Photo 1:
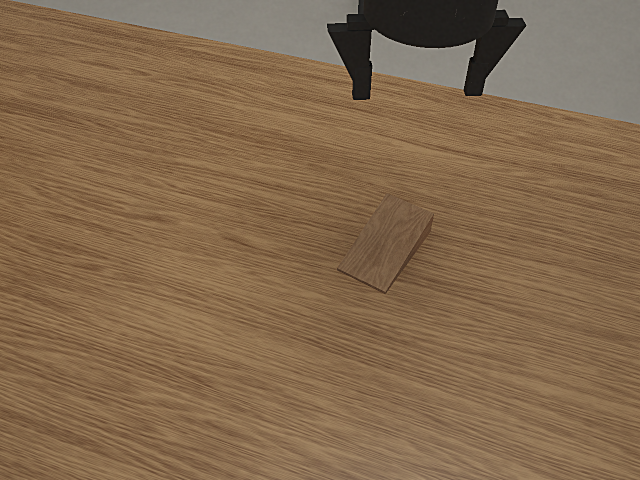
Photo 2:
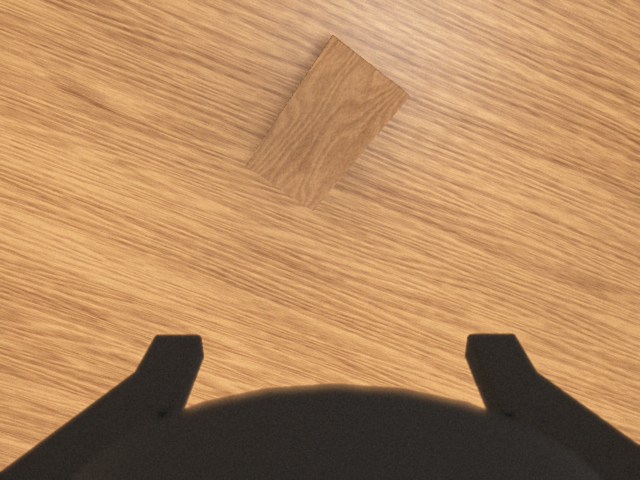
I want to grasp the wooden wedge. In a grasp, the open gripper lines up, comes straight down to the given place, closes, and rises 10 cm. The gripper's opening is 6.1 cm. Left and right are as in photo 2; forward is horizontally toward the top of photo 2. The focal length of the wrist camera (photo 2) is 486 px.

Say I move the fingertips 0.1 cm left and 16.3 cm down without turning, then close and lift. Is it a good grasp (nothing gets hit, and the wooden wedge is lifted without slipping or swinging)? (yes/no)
no

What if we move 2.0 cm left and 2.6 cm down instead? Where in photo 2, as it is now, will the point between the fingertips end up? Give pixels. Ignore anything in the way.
[263, 288]

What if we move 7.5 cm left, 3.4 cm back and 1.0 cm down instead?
[65, 422]

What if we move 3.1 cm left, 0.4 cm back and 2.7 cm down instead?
[226, 298]
